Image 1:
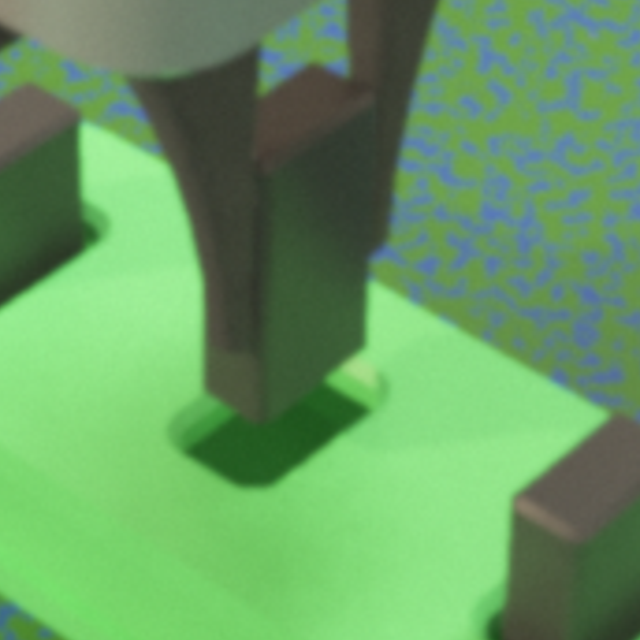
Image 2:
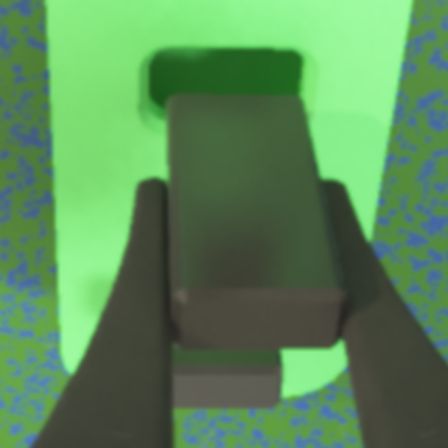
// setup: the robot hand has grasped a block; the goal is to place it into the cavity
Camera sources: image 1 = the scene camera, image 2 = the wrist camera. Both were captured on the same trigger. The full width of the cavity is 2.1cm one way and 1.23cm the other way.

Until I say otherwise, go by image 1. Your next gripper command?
It's lined up and straight, so push it straight in.
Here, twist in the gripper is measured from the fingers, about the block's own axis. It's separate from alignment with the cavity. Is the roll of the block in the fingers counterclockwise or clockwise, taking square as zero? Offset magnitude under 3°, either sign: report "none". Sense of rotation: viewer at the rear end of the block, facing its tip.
none
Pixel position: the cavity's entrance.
(279,410)
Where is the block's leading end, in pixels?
(285,371)
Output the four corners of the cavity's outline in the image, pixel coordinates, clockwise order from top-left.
(166,433), (299,334), (390,388), (257,489)
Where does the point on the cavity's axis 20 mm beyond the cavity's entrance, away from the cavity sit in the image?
(281,260)
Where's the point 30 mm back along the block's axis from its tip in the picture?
(288,139)
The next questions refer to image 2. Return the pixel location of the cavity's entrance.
(227,92)
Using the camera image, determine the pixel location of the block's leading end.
(234,118)
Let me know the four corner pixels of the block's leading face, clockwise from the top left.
(173,95), (298,96), (293,140), (171,139)
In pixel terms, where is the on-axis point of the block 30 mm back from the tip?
(255,298)
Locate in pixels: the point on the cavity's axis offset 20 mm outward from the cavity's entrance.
(239,196)
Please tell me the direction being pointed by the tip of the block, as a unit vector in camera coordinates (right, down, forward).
[-0.02, -0.53, 0.85]
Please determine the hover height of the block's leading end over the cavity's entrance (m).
0.0052 m
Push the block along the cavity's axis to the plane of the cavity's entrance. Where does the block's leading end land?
(231,94)
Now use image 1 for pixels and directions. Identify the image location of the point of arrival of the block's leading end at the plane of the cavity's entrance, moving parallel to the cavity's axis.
(284,409)
